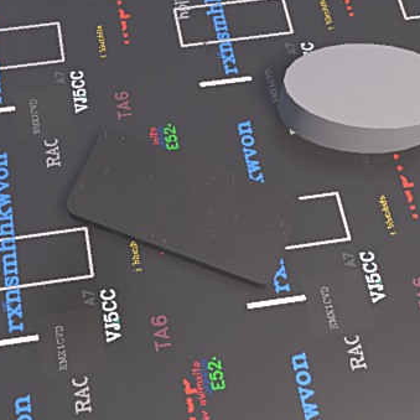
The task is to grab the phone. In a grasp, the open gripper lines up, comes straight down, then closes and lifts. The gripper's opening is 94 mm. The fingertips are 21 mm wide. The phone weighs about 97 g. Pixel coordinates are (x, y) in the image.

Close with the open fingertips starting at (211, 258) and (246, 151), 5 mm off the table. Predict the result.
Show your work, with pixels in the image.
Way in: a finger hits the phone at (194, 258).
Answer: A finger hits the phone on the way in.
